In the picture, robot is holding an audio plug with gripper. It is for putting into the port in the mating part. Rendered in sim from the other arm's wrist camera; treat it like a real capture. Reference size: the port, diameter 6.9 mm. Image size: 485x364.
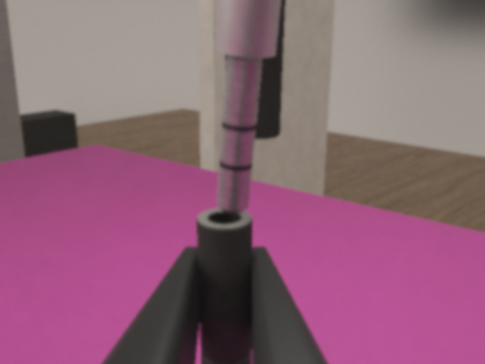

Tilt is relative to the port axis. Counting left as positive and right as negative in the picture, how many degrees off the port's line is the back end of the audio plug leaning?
-5°
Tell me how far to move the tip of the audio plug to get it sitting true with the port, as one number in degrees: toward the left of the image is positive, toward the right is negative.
-5°
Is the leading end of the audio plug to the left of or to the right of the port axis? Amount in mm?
right, 1.5 mm
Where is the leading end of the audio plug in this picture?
[232, 209]
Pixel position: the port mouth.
[224, 217]
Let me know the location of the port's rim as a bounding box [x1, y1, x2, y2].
[207, 211, 241, 224]
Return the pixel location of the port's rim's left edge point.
[207, 218]
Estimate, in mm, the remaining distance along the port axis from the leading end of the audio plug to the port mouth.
1.8 mm
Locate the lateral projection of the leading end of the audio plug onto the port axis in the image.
[224, 209]
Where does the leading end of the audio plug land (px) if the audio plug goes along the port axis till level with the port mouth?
[232, 217]
